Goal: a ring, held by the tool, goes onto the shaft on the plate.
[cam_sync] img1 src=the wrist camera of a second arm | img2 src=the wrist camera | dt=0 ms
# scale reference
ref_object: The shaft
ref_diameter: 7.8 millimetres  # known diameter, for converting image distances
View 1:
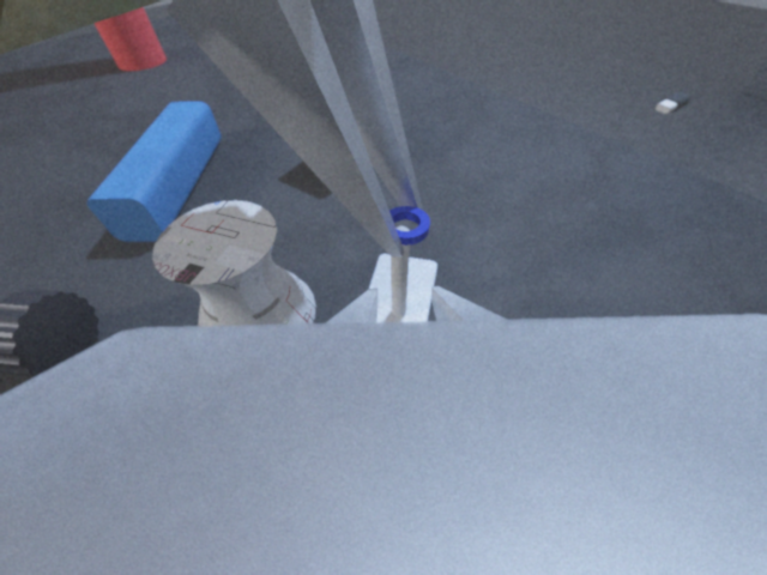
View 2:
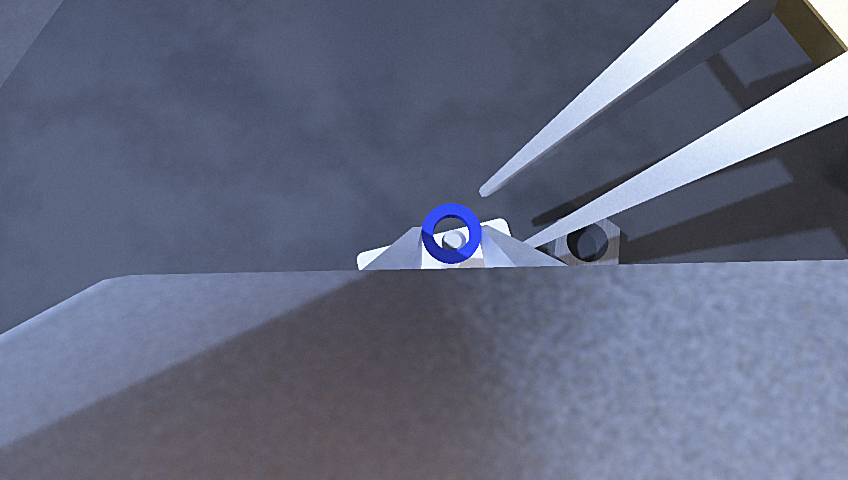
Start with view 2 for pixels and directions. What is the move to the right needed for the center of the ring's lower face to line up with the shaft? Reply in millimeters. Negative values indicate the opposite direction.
0.9

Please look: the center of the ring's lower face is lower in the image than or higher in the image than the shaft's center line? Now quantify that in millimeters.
higher, 1.8 mm

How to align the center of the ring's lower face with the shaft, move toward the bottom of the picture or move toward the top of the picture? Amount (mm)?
down, 1.8 mm
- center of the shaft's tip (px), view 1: (400, 229)
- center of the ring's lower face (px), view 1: (405, 229)
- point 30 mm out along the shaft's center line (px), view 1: (401, 159)
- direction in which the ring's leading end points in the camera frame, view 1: [0.02, 0.62, 0.78]
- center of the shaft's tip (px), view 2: (454, 241)
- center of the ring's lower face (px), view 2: (451, 235)
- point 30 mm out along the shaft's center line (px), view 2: (459, 217)
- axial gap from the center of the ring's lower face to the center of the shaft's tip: 0.2 mm
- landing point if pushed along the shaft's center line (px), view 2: (451, 235)
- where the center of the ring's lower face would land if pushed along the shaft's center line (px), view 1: (405, 229)
